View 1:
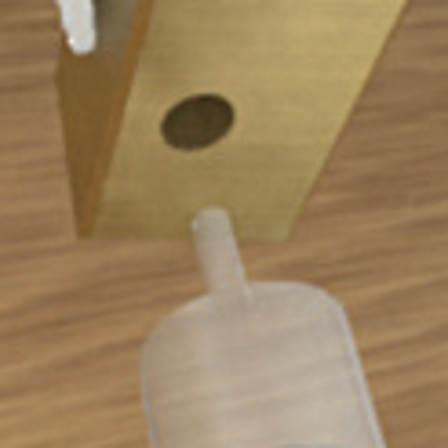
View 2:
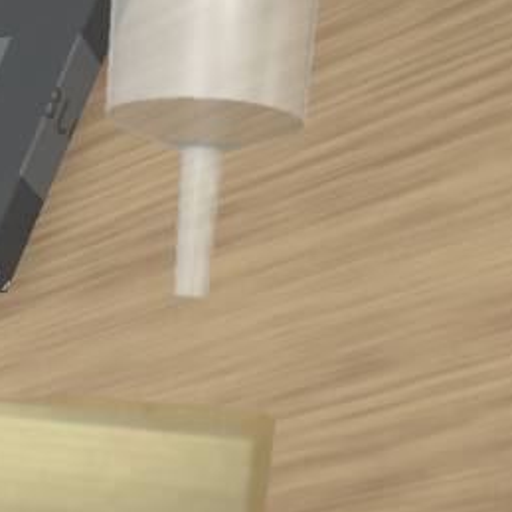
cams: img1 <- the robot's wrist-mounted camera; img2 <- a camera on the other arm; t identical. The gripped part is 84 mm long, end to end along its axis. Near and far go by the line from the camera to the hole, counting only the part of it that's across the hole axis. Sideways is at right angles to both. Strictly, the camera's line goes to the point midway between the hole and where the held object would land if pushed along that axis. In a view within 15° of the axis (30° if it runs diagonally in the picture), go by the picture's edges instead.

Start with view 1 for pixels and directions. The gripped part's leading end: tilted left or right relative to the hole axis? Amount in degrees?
1 degree left
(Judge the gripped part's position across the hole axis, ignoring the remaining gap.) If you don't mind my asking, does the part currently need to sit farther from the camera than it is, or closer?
closer
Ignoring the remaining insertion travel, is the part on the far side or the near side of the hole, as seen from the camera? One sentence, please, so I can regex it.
It is on the far side.
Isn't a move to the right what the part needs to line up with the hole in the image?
Yes
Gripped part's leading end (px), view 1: [209, 220]
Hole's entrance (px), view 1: [197, 123]
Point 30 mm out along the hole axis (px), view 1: [240, 329]
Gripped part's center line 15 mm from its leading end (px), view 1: [234, 323]
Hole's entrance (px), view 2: [177, 410]
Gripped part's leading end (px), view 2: [190, 296]
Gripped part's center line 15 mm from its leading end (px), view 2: [201, 155]
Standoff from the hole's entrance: 13 mm
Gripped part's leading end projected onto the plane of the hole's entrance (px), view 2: [180, 410]
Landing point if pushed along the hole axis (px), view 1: [192, 137]
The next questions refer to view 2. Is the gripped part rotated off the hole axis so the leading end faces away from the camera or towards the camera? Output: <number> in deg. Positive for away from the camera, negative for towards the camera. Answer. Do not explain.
1
